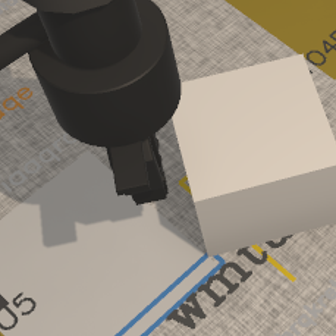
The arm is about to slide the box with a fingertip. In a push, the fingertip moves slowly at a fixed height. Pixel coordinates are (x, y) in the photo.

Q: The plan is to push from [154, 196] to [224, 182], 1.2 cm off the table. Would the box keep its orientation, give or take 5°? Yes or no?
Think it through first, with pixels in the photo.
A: In the photo, it goes mostly right.
The center of mass is at [255, 155]. Projected to the push's height, it's at [258, 176].
The push's line passes through the center of mass.
Pushing right, through the center of mass, slides it with almost no turn.
Answer: Yes
